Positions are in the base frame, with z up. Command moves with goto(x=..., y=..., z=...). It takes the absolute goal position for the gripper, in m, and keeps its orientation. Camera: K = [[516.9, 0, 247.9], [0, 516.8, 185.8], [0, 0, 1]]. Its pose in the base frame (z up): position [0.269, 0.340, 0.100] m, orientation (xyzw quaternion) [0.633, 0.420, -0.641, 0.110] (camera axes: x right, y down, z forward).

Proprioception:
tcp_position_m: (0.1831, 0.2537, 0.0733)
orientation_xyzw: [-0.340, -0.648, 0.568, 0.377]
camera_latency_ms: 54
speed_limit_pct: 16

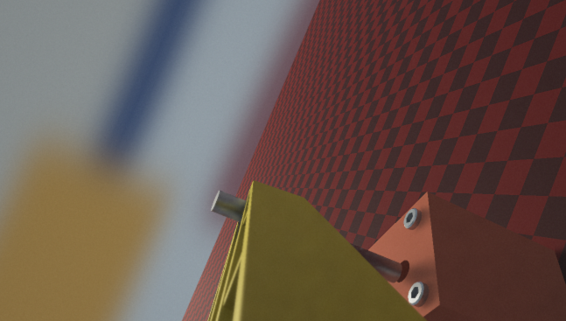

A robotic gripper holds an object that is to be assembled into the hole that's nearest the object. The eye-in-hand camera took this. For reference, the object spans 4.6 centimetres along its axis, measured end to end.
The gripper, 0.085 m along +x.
goto(x=0.2681, y=0.2537, z=0.0733)

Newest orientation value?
[-0.340, -0.648, 0.568, 0.377]

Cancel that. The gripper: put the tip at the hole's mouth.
goto(x=0.1817, y=0.2537, z=0.0714)
